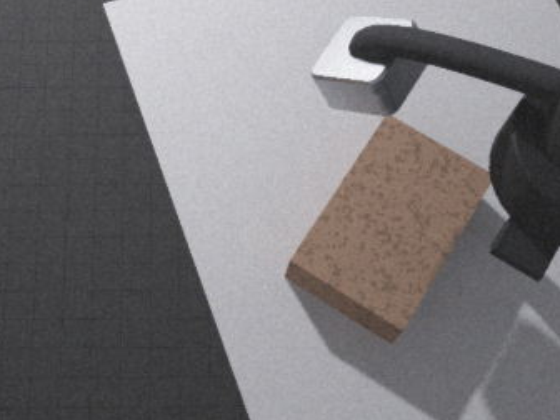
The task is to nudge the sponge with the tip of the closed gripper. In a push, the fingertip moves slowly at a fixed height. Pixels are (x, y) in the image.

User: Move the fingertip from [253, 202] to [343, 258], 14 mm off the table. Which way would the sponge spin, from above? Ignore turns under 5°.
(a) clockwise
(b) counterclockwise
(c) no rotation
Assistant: b
